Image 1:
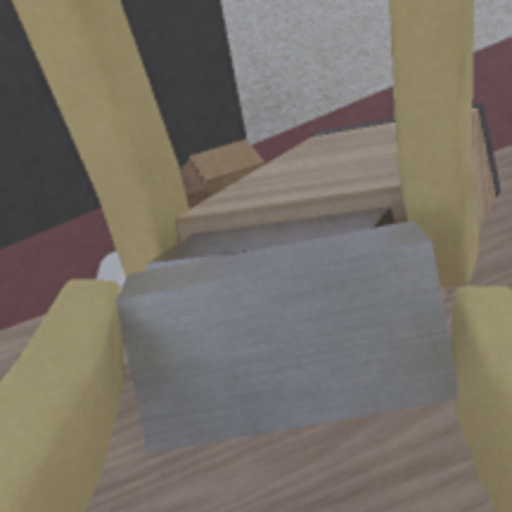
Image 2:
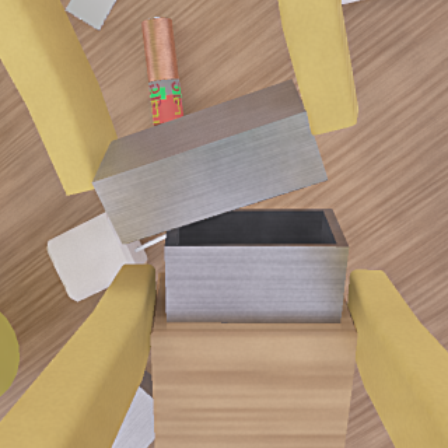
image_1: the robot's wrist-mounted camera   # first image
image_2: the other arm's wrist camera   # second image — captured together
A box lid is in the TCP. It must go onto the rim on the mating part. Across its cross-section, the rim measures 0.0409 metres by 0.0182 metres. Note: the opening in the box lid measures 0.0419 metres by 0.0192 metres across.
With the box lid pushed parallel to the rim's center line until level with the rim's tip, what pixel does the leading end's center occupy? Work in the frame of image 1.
(302, 298)

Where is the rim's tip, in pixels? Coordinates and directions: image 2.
(253, 226)

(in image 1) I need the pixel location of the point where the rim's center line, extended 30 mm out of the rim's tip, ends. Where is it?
(190, 369)

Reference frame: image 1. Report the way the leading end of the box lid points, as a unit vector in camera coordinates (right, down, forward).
[0.04, -0.07, 1.00]

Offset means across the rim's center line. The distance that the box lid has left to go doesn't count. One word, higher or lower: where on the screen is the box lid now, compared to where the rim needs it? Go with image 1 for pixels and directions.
higher

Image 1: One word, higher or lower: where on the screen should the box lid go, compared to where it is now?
lower

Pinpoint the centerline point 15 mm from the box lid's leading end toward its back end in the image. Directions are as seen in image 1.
(287, 346)

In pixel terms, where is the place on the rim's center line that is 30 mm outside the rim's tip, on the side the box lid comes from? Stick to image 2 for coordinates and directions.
(258, 104)

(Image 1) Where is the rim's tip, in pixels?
(261, 301)

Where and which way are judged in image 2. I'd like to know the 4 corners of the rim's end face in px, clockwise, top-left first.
(169, 208), (332, 208), (349, 246), (164, 246)

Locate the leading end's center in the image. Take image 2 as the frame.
(222, 189)

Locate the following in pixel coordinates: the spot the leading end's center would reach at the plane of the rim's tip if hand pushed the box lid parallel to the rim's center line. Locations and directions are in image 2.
(221, 226)

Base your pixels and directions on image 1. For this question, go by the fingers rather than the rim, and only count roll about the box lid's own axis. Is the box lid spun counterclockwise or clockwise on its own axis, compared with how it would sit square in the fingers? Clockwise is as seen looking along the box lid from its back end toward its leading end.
Counterclockwise

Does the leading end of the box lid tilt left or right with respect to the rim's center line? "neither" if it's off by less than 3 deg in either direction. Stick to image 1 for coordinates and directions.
Left

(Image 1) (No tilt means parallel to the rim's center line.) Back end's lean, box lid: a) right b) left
a

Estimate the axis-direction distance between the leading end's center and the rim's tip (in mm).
10 mm

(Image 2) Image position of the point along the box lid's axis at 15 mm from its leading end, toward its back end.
(199, 132)

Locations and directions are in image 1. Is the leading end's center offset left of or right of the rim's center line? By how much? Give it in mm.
Right, 7 mm

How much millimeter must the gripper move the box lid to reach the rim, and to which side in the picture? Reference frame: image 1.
7 mm to the left

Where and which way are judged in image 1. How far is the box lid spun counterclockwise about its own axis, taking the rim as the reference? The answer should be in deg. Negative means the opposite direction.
-1

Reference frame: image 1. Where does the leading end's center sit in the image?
(284, 317)
